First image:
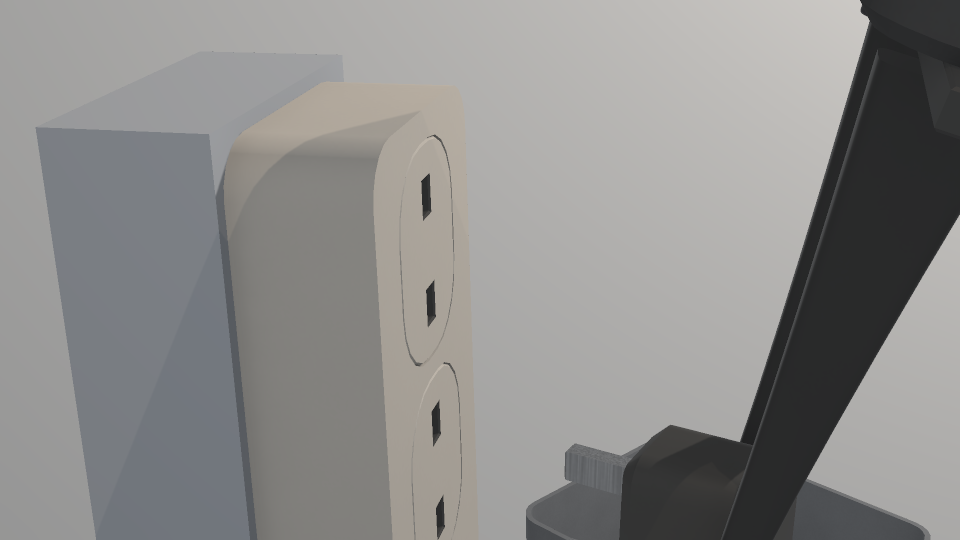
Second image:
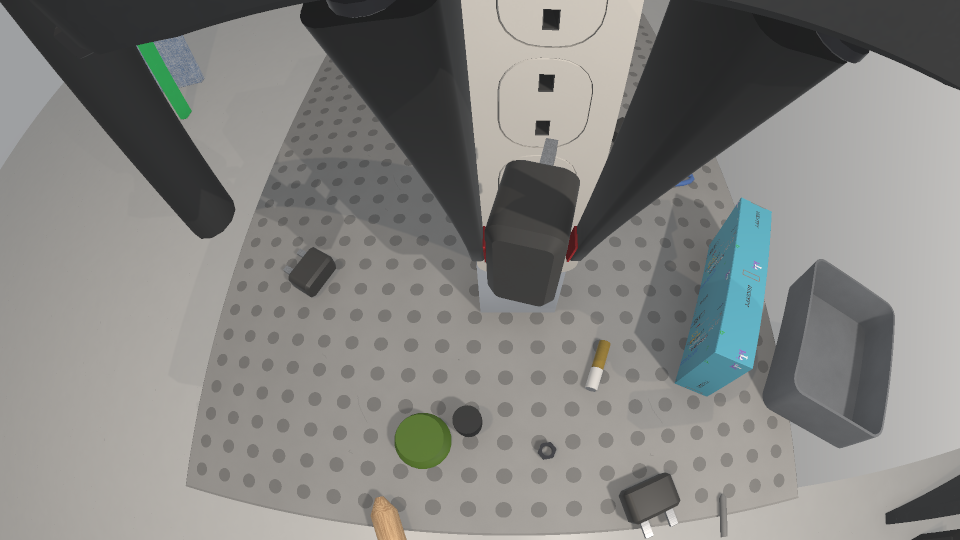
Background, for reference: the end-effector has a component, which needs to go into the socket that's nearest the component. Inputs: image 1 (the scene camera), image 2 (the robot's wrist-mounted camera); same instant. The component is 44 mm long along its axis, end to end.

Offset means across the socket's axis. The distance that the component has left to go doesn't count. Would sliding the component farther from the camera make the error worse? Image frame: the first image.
Yes

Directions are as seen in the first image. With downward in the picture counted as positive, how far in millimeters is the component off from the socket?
+5 mm

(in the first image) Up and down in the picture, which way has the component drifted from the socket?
Down

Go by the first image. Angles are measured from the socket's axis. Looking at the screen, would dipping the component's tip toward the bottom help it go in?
Yes

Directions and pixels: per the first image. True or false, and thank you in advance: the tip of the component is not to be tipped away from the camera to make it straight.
True

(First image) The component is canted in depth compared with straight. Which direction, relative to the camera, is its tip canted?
Away from the camera

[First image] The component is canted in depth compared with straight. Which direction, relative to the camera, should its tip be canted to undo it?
Toward the camera
